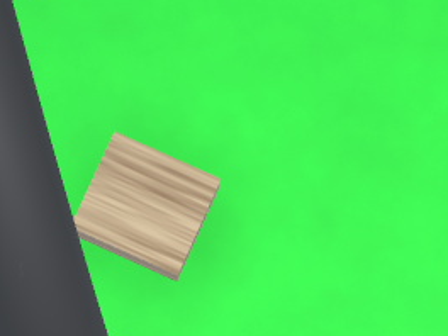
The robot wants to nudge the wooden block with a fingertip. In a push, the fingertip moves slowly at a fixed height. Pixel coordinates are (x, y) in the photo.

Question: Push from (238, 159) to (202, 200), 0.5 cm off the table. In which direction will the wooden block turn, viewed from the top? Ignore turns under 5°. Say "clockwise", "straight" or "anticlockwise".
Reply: clockwise
